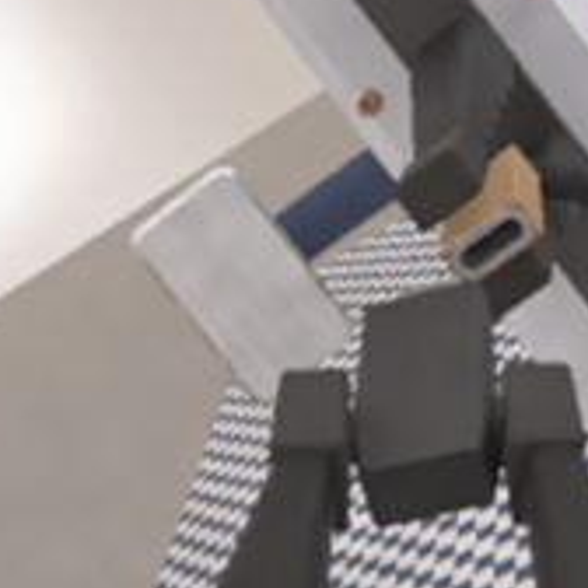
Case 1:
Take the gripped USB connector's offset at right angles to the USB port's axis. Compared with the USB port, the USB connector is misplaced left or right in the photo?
Left

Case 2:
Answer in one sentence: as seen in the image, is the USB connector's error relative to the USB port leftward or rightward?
Its error is leftward.

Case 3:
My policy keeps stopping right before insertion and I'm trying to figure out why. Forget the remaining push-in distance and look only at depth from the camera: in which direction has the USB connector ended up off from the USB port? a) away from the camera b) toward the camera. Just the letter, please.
a

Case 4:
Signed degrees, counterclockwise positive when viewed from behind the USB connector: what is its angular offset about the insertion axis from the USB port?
-23.4

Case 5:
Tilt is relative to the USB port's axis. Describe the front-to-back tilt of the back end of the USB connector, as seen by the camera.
Leaning away from the camera

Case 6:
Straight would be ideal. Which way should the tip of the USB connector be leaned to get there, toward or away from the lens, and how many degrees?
Away from the lens, 4.9°

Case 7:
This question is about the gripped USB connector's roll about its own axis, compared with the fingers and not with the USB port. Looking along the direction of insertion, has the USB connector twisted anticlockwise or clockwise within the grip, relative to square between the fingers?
anticlockwise

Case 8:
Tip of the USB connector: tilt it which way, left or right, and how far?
2.2° to the right

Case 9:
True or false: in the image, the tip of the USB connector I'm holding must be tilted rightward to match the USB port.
True

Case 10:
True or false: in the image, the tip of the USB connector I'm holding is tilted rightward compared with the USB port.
False
